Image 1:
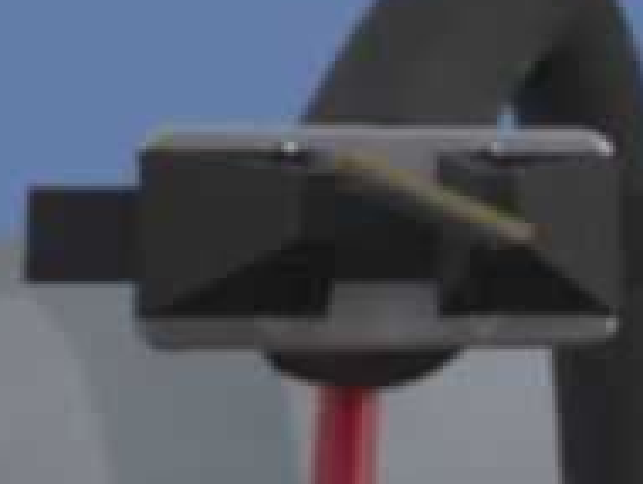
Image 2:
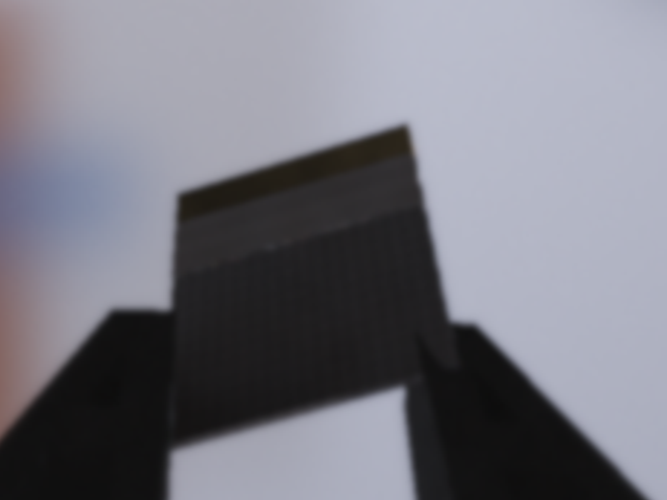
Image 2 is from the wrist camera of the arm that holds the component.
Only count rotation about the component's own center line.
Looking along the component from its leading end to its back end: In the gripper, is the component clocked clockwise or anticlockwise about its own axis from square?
Clockwise
